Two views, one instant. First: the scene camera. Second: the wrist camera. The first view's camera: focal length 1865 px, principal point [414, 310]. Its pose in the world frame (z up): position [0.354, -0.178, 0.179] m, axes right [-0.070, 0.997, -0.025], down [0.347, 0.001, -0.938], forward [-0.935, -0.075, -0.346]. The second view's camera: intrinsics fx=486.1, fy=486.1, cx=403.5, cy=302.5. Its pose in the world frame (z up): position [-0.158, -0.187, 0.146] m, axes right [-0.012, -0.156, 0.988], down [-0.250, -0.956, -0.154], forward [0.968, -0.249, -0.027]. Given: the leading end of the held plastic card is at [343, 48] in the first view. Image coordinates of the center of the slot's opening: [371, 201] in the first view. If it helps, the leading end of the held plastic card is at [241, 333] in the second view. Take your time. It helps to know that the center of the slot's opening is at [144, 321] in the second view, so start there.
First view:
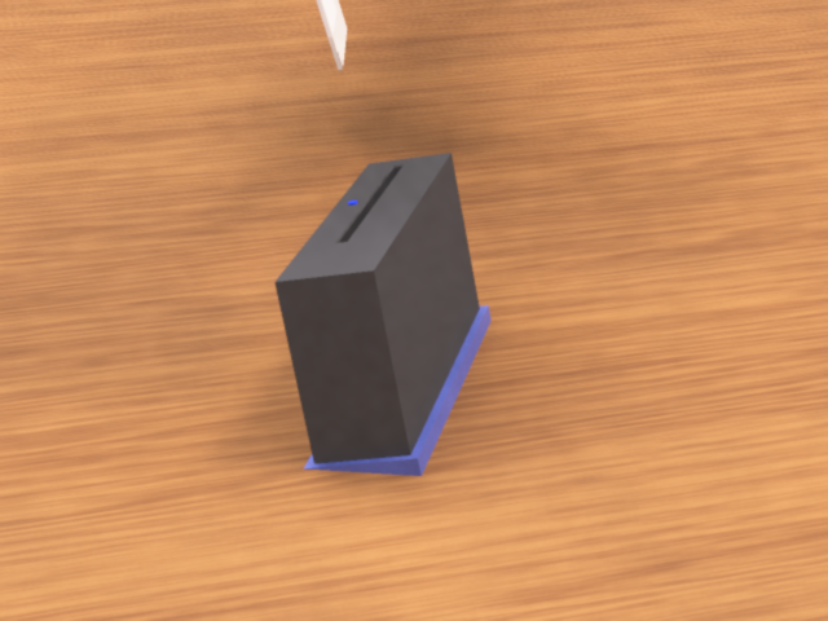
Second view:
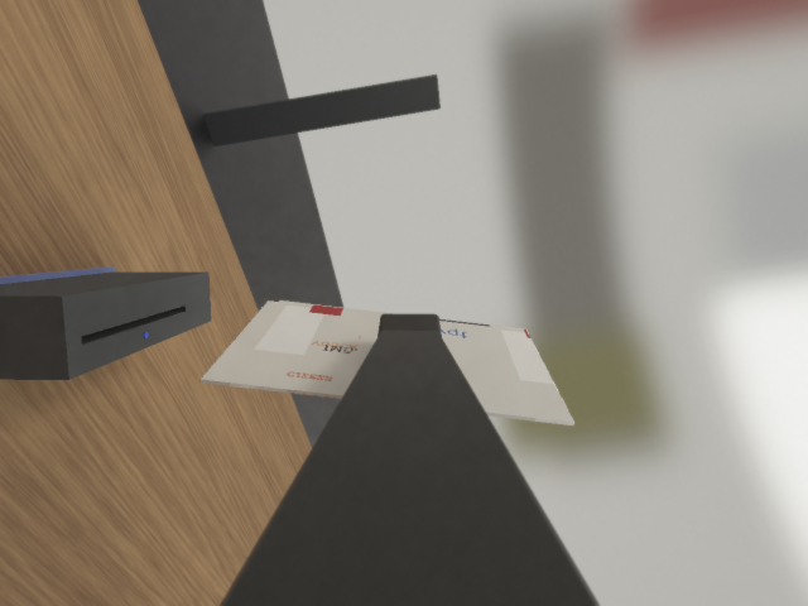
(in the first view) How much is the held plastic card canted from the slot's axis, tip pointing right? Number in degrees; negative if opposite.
6
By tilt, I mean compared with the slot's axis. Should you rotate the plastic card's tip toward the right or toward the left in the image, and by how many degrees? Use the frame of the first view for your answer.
Toward the left, 6°
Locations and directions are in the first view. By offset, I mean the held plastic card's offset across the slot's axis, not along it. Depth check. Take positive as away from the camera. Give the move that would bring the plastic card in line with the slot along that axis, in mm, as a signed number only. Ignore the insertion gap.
-8
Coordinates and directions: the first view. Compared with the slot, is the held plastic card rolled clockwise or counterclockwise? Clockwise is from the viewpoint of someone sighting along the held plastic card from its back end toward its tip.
Counterclockwise
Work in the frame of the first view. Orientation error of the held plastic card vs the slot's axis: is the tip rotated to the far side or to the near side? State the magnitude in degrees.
Near side, 2°
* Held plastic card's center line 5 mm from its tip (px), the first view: [336, 26]
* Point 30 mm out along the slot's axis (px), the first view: [344, 62]
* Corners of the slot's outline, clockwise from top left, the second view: [83, 336], [185, 305], [185, 311], [83, 344]
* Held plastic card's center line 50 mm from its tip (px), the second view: [418, 353]
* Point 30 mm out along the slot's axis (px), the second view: [245, 322]
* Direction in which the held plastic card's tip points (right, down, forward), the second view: [-0.99, -0.12, -0.01]
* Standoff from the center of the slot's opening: 31 mm
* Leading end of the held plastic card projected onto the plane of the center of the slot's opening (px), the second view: [129, 332]
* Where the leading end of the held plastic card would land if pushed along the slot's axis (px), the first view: [371, 191]
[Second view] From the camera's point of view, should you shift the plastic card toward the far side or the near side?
The far side
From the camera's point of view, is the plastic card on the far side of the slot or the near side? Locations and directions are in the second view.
The near side
